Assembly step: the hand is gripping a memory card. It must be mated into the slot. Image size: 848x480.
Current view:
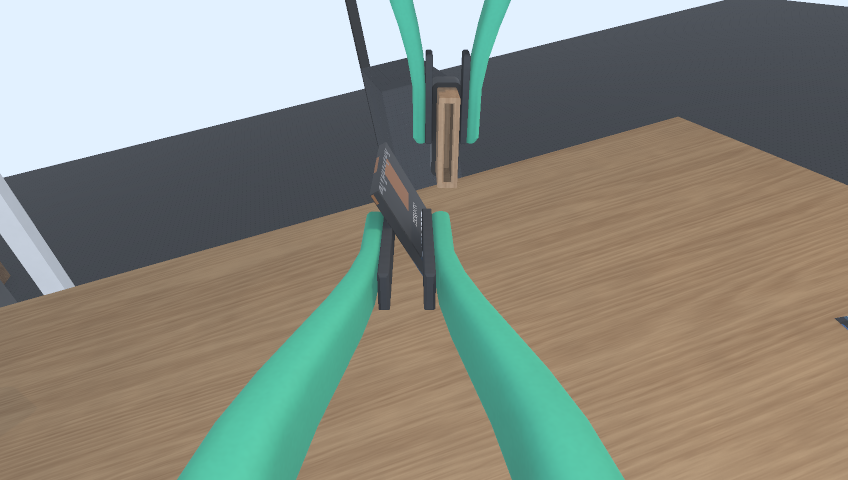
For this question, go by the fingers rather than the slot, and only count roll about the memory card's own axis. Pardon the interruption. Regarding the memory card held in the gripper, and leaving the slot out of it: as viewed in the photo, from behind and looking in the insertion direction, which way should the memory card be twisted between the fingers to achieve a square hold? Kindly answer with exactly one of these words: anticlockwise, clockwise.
clockwise
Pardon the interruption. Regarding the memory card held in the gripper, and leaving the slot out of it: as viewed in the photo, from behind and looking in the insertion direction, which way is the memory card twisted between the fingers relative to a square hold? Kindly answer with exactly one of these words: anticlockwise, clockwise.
anticlockwise
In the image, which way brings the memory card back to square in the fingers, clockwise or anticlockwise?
clockwise
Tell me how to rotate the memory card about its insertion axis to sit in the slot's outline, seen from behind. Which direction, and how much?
Clockwise, 29 degrees
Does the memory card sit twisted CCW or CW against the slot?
It sits twisted 29° CCW.
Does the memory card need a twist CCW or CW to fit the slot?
It needs a 29° twist CW.
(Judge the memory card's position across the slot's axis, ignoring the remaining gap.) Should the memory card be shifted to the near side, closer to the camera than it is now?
Yes
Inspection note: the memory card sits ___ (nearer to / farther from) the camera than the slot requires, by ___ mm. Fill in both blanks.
Farther from, 1.2 mm
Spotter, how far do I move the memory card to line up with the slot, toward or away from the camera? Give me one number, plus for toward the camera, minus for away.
+1.2 mm
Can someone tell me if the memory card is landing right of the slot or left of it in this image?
It's landing left of it.
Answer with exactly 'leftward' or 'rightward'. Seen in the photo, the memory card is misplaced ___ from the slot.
leftward
